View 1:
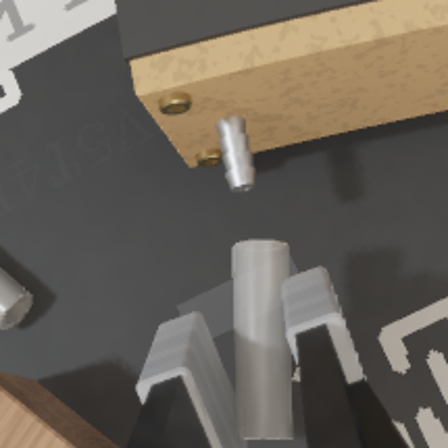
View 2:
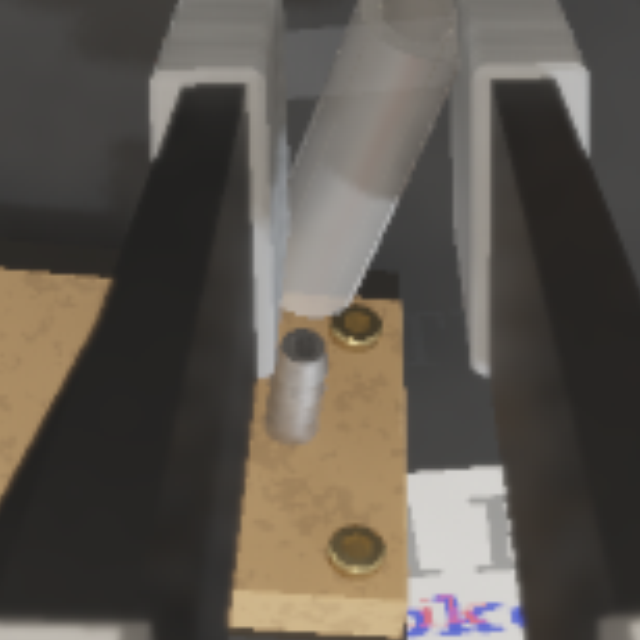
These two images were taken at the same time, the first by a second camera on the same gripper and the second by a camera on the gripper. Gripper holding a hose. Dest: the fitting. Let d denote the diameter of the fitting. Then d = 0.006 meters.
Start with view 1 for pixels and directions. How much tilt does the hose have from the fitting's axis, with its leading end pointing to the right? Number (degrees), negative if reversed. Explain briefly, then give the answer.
Leading end at (260, 245)
30 mm back along its center line: (263, 411)
If it were straight, that would be at (292, 408)
The difference has a component of 29.4 px to the left
At about 5.7 px/mm, that's 29.4 / 5.7 = 5.2 mm
Its back end leans asin(5.2 / 30) = 10° that way, so its leading end points to the right
Answer: 10
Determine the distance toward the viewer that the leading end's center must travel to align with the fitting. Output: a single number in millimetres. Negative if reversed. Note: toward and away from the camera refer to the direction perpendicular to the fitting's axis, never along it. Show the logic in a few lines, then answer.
View 1: leading end at (260, 245), fitting at (243, 188)
View 2: leading end at (304, 277), fitting at (303, 345)
Let g be the gap along the axis, d the offset away from view 1's camera, and s the offset to the right in view 1
s ≈ 1.0 mm
In view 1 it looks 10.8 mm out along the axis: 0.95 g + 0.32 d = 10.8
In view 2 it looks 6.5 mm out along the axis: 0.63 g + 0.78 d = 6.5
Solving: g = 11.8 mm, d = -1.2 mm
Answer: -1.2
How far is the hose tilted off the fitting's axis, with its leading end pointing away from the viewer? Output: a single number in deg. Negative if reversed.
-1
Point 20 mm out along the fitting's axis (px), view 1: (264, 291)
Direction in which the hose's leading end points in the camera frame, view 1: [-0.01, -0.99, 0.15]
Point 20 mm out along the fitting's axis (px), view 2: (325, 213)
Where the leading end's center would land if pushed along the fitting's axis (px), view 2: (292, 353)
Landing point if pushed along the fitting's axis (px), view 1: (248, 185)
